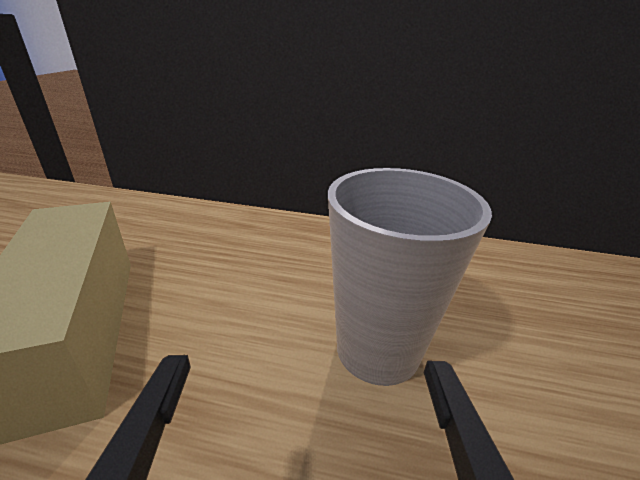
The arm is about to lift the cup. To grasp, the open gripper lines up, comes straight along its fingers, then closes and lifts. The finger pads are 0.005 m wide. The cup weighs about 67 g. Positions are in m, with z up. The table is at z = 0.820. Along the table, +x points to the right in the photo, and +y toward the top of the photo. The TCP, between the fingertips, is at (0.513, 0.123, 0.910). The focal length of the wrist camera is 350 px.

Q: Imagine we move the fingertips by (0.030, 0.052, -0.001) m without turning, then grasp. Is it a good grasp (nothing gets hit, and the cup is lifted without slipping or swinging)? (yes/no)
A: no

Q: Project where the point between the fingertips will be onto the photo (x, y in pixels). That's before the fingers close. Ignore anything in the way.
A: (385, 259)

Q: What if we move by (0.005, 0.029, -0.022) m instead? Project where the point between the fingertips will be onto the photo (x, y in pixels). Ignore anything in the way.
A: (321, 336)

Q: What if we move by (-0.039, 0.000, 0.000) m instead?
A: (167, 359)

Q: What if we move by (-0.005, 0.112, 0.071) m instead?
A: (307, 45)
